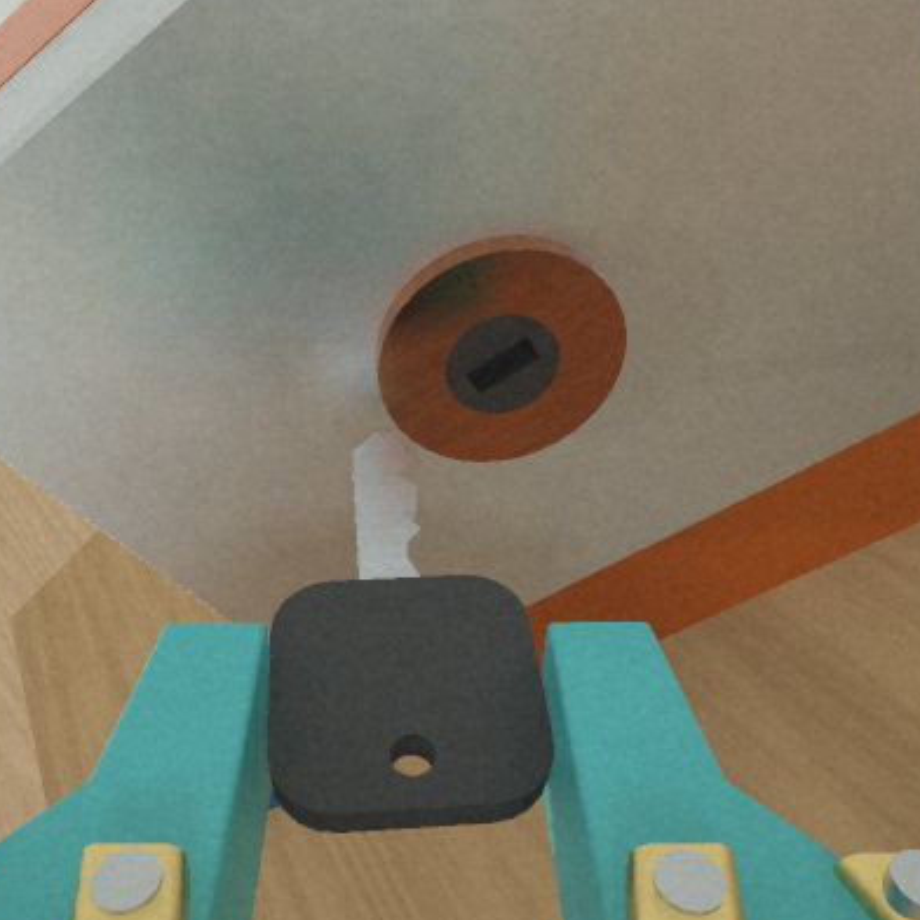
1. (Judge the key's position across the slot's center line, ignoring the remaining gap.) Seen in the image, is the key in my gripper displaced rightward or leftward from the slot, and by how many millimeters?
Leftward, 16 mm
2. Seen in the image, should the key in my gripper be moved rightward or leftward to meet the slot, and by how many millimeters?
Rightward, 16 mm
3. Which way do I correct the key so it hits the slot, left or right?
right
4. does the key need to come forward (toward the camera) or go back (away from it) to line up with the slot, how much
forward, 5 mm
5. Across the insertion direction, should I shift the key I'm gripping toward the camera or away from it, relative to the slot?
I should shift it toward the camera.
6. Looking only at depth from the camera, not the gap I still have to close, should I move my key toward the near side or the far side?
Toward the near side.
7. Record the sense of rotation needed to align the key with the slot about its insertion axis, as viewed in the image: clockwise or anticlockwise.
anticlockwise
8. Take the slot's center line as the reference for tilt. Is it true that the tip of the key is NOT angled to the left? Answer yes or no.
yes
